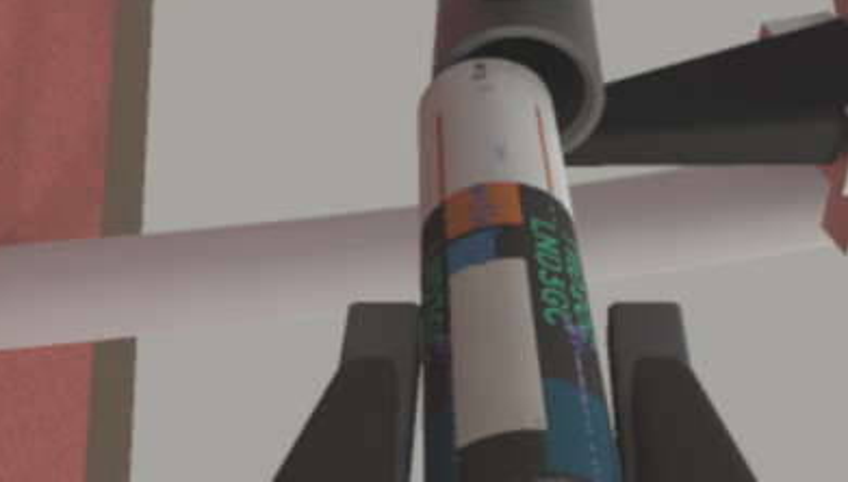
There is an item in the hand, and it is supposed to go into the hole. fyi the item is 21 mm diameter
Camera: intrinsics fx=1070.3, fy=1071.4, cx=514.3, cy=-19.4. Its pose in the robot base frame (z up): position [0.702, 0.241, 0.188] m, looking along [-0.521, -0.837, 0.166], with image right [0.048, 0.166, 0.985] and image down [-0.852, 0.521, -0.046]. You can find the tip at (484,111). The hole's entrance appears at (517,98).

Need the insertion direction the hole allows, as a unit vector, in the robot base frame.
[0.00, -0.99, 0.15]
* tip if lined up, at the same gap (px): (517,102)
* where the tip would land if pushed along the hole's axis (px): (484,108)
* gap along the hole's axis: 1 mm

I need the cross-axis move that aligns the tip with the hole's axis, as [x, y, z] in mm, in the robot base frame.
[2.1, 0.7, 4.9]

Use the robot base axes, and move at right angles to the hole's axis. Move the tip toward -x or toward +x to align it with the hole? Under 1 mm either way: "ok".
+x
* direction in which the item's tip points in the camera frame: [-0.09, -0.52, 0.85]

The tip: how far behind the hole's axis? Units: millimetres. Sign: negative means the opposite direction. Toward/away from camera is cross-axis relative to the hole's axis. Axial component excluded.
2
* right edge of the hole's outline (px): (586,98)
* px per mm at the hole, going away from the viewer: 5.1

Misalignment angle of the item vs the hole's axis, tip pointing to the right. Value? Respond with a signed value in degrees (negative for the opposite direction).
-4

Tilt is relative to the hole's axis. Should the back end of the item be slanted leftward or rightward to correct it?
It should be slanted leftward.
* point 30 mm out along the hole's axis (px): (521,238)
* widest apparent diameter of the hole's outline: 138 px
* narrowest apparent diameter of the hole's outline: 110 px

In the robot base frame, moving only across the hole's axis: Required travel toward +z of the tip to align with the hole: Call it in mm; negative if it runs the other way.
5
